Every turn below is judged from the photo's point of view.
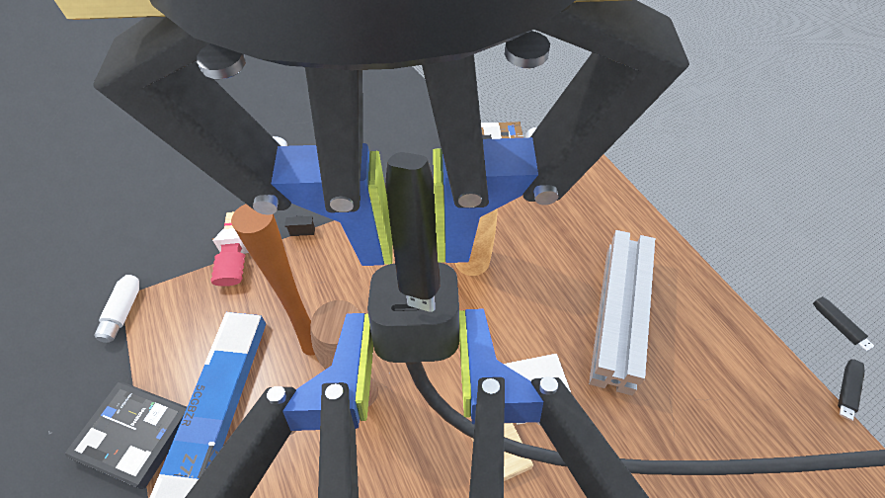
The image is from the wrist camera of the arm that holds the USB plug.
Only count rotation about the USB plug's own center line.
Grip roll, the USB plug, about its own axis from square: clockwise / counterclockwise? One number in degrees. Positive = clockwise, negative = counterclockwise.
25
